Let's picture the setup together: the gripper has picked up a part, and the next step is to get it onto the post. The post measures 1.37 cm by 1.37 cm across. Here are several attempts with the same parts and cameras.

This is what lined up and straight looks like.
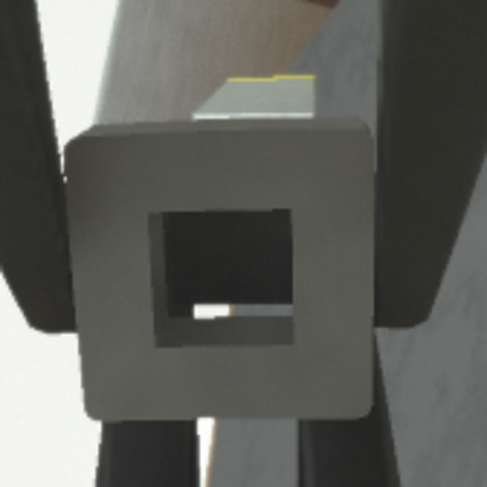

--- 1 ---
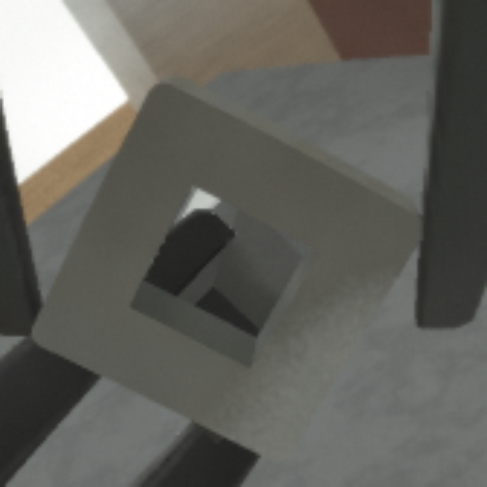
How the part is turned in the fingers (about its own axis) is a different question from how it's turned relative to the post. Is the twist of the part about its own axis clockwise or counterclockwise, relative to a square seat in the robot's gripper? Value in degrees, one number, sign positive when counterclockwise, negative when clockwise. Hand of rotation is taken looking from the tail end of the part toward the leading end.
-30

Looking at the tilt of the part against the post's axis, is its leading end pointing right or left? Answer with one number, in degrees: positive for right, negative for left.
0

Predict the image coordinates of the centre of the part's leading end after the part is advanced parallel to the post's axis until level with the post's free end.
(230, 252)

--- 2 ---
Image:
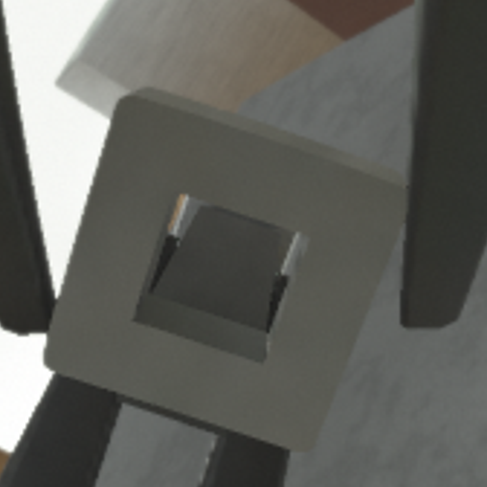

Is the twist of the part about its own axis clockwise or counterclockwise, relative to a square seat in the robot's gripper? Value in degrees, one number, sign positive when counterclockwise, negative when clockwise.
-20

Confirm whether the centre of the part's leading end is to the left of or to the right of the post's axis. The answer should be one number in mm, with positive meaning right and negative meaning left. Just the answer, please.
0.1

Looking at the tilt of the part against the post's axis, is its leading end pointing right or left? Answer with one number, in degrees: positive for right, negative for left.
1

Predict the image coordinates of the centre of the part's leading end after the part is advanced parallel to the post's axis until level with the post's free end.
(229, 252)

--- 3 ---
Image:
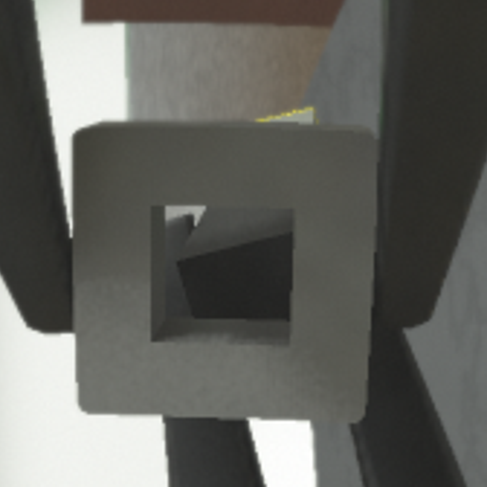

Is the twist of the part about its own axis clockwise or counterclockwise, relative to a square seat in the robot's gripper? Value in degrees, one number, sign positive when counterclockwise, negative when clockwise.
-3

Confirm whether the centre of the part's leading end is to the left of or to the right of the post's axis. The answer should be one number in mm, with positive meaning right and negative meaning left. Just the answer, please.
-1.8

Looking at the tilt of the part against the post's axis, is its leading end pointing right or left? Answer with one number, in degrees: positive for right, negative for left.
0

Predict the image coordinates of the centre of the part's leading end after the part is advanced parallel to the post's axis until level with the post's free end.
(232, 249)

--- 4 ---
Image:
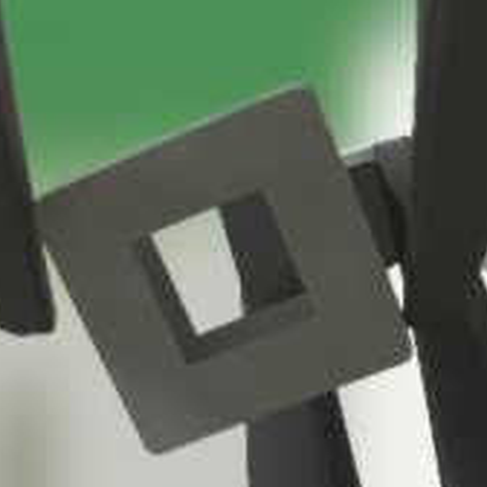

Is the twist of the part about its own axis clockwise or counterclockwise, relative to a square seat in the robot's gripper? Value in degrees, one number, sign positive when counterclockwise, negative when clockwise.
21

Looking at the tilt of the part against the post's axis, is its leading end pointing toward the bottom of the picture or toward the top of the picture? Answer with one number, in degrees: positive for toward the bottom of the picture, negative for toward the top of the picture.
-11

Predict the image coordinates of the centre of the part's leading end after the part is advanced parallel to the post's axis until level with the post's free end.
(253, 245)

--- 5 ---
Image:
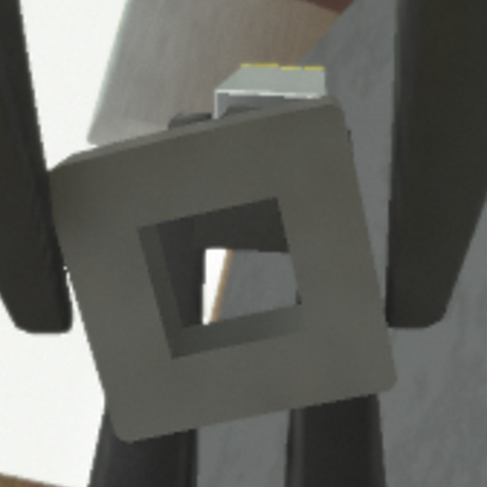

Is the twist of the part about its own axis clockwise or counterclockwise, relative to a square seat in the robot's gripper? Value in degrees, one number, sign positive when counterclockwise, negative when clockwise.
11

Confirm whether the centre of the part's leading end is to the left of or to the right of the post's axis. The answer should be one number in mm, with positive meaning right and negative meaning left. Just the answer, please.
-0.7

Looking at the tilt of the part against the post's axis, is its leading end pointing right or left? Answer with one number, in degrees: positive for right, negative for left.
0

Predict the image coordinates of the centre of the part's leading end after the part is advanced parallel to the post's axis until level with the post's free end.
(242, 218)

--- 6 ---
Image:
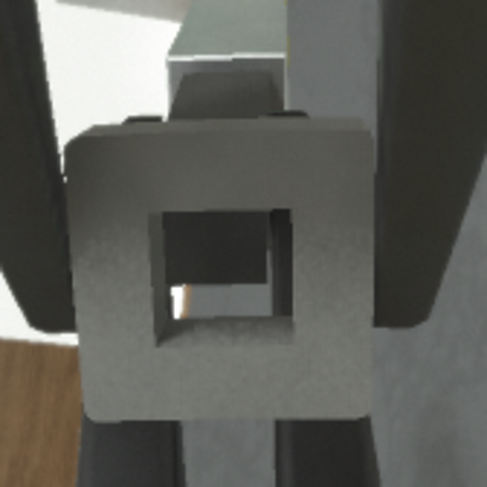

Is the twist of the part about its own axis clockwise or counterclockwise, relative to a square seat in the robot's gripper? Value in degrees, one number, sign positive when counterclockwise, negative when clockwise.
0

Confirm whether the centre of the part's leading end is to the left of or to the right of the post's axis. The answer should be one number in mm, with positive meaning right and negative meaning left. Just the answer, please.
2.8

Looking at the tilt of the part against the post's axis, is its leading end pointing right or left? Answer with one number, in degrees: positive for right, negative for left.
3

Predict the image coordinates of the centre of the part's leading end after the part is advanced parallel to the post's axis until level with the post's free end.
(231, 230)

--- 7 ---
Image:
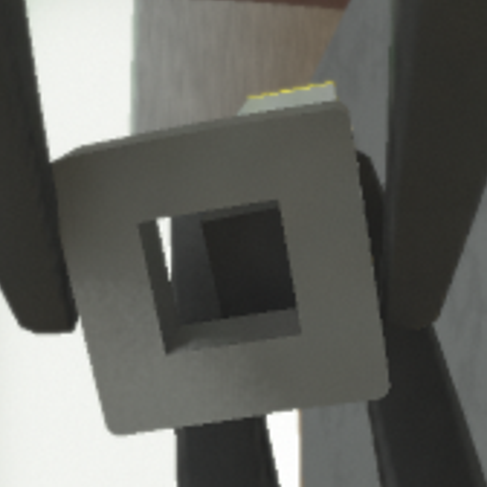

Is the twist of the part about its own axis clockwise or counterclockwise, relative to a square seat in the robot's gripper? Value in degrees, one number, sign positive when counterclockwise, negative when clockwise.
9

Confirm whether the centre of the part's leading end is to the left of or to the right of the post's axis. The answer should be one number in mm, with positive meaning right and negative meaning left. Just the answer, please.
-4.8

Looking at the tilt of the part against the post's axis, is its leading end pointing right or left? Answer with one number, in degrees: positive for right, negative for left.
1

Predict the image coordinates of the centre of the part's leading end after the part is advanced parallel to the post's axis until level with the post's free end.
(230, 254)
